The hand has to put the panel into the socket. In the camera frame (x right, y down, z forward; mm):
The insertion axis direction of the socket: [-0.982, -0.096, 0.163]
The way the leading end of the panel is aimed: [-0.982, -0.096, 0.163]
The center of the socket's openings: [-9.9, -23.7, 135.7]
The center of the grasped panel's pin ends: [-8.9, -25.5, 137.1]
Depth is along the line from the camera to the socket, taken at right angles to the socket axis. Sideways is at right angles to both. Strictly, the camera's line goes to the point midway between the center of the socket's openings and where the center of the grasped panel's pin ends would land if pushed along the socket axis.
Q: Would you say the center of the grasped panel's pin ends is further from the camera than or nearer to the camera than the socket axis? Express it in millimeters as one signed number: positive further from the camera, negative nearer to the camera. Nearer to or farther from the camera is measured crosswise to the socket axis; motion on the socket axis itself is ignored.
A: 1.8

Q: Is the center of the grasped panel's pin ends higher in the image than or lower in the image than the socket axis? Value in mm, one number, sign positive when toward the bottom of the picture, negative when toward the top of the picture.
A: -1.6

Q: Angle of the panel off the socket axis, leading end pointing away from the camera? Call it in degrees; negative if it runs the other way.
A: 0.0
